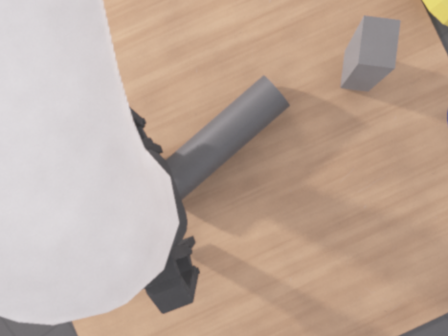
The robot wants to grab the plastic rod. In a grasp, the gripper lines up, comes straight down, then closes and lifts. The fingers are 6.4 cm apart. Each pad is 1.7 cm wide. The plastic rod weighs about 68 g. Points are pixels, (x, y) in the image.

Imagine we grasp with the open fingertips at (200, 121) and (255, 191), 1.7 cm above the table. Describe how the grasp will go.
It's held firmly, and lifts cleanly.
